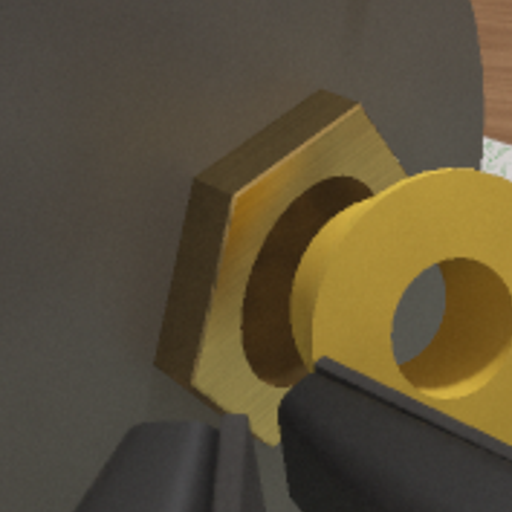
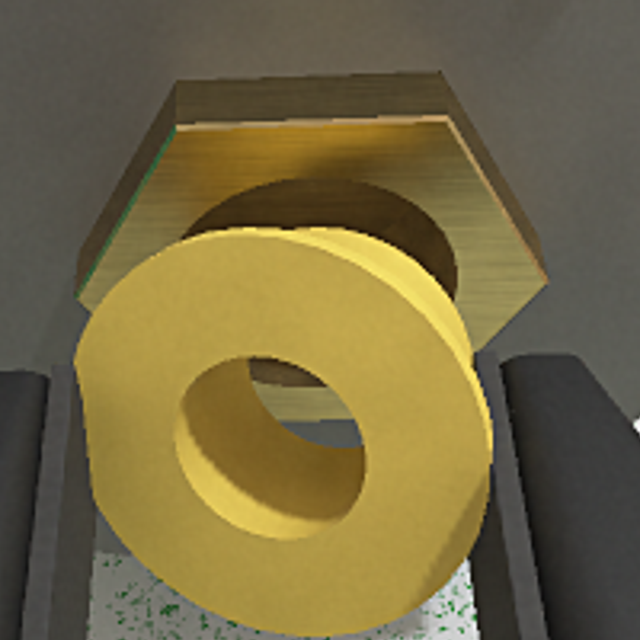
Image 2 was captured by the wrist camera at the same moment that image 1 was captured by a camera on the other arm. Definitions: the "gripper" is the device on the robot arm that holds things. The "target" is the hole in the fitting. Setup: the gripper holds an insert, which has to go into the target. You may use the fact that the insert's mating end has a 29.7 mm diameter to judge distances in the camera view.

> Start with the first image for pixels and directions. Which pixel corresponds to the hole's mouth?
(315, 284)

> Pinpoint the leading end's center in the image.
(388, 303)

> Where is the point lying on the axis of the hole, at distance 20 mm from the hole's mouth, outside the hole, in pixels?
(427, 335)

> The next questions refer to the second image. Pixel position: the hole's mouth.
(310, 292)

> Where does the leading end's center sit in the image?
(331, 368)

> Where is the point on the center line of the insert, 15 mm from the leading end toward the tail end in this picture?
(283, 430)

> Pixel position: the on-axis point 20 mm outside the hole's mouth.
(318, 435)

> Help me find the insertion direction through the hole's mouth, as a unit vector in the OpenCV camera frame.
[-0.01, -0.79, 0.61]

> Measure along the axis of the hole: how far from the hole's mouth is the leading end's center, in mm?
12.0 mm

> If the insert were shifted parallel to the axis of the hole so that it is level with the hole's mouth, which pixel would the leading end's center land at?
(325, 285)

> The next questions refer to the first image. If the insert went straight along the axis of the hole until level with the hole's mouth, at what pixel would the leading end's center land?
(322, 273)

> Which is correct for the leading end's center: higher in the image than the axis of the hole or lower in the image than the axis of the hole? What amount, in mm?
Higher, 1.8 mm

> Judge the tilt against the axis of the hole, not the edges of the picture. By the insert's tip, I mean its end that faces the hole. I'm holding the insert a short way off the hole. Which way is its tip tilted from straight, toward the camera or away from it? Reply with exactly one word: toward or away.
away

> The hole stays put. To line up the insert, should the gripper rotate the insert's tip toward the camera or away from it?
Rotate the tip 32° toward the camera.

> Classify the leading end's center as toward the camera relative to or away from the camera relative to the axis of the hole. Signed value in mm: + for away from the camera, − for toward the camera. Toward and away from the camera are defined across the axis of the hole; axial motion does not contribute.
0.5

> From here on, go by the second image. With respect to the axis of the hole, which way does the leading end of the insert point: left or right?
Right

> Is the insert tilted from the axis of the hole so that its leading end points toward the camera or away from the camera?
Away

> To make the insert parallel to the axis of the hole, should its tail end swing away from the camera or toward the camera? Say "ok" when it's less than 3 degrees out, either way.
Away
